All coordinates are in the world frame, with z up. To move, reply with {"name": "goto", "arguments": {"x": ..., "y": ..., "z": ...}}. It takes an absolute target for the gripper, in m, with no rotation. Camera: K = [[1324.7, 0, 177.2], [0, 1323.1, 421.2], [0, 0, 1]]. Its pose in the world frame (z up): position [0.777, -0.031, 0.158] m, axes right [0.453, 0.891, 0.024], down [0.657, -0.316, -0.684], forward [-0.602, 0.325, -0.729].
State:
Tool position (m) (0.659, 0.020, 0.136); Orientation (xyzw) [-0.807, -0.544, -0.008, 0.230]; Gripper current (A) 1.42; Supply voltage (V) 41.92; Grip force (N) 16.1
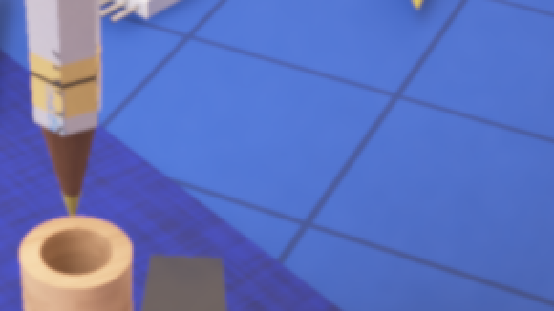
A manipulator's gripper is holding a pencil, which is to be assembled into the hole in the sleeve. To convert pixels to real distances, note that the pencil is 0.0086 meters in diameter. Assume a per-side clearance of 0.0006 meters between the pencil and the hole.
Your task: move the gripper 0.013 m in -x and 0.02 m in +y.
{"name": "goto", "arguments": {"x": 0.646, "y": 0.040, "z": 0.136}}
